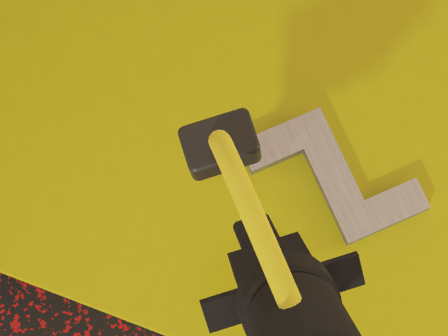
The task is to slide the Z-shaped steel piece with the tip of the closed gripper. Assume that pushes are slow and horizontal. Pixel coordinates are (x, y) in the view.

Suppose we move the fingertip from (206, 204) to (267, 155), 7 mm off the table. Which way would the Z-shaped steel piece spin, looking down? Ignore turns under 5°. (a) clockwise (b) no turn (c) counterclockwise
a

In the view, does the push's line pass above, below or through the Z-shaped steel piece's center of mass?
Above it

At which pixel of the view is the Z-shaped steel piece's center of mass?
(333, 176)
